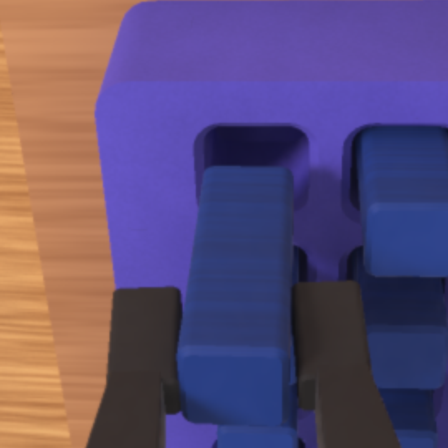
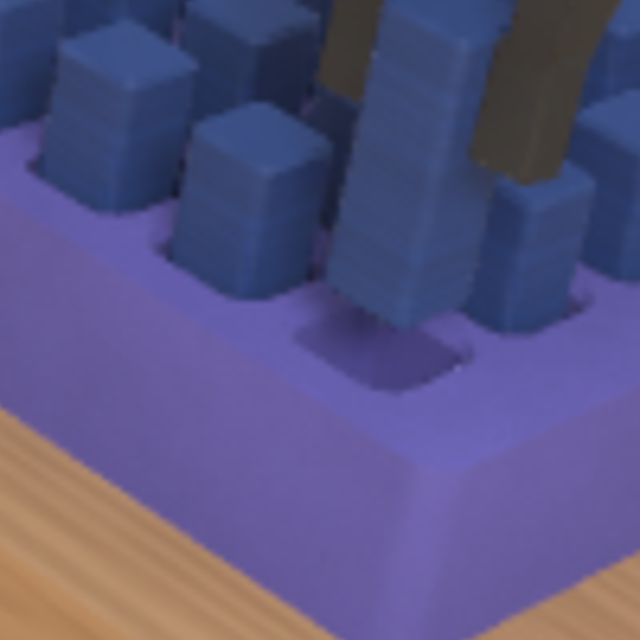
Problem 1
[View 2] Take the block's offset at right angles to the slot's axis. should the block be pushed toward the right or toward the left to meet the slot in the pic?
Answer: toward the left
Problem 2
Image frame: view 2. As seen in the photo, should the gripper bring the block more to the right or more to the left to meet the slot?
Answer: It should bring it more to the left.
